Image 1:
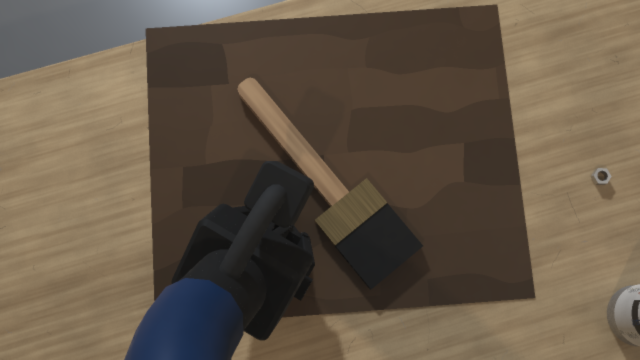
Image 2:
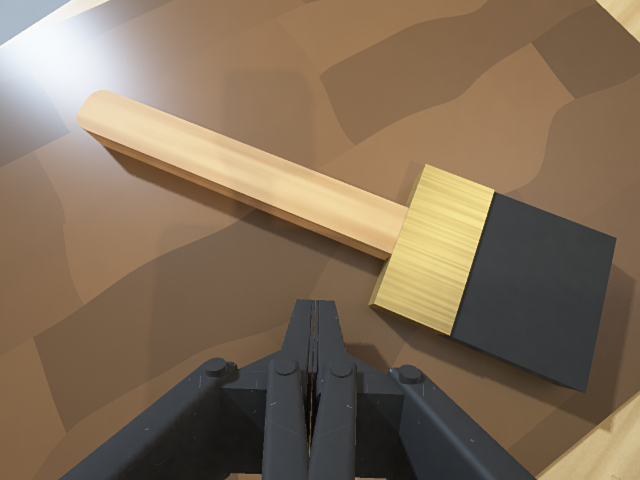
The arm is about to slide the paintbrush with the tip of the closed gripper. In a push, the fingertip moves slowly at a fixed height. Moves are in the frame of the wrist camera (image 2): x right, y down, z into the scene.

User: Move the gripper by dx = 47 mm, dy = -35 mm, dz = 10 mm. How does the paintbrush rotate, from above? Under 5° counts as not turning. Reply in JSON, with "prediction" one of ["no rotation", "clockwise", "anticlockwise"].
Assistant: {"prediction": "anticlockwise"}

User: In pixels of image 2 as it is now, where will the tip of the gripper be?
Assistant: (443, 229)

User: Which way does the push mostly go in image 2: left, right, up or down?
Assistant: right

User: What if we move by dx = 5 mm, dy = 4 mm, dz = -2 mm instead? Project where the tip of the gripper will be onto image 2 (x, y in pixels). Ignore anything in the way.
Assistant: (327, 345)
